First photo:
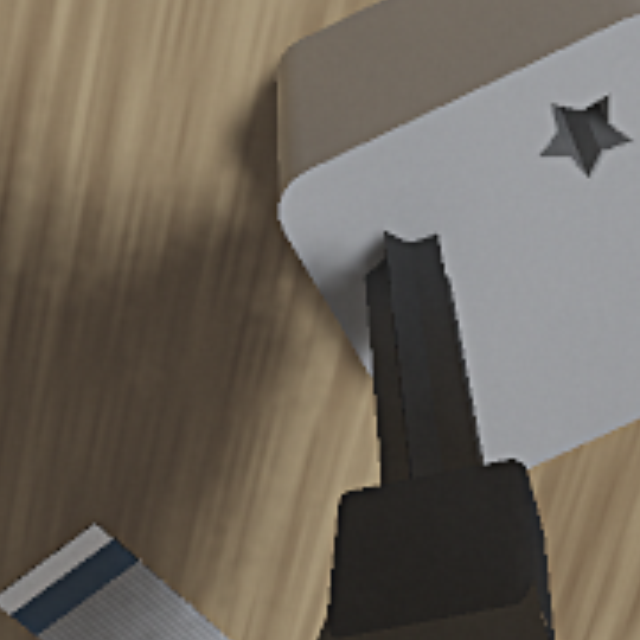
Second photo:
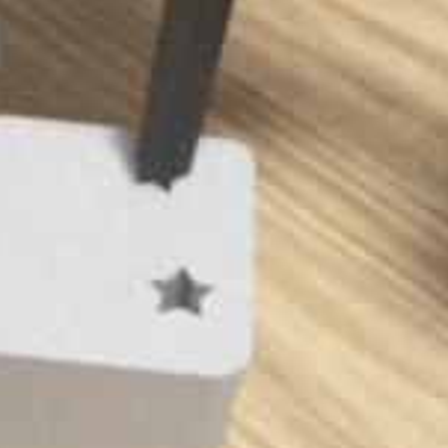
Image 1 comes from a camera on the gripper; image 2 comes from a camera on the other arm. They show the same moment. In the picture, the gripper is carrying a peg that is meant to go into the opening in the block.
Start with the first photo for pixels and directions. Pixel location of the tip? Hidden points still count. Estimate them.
[408, 263]
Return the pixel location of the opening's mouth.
[584, 136]
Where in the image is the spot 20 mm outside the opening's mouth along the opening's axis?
[619, 219]
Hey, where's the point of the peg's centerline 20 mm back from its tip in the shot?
[420, 349]
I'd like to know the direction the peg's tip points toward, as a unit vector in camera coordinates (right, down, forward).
[-0.06, -0.31, 0.95]
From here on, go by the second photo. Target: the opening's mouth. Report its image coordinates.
[181, 291]
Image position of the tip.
[159, 173]
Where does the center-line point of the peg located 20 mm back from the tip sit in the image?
[178, 86]
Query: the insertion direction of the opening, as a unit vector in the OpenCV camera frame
[-0.05, 0.60, 0.80]
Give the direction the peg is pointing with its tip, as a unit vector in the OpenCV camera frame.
[-0.11, 0.58, 0.81]
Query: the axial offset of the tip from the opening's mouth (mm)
0.4
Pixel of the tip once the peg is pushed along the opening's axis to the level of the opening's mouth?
[159, 175]
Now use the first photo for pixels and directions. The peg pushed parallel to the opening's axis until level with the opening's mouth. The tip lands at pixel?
[408, 262]
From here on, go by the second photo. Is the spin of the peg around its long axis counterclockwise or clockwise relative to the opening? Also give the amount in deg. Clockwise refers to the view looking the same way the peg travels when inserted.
12° clockwise
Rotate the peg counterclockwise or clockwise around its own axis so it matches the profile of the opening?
counterclockwise
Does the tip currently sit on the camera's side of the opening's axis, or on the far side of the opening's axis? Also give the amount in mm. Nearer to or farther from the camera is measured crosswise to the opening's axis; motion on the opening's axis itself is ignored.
25.5 mm to the far side
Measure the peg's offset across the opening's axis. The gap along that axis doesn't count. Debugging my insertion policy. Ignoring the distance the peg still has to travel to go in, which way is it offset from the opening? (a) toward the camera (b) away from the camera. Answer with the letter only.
b
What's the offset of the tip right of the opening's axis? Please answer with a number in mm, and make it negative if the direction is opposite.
-6.5
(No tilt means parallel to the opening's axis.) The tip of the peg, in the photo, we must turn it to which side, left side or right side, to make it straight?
right
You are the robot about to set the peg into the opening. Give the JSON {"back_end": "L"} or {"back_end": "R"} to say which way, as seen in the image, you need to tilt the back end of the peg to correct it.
{"back_end": "L"}
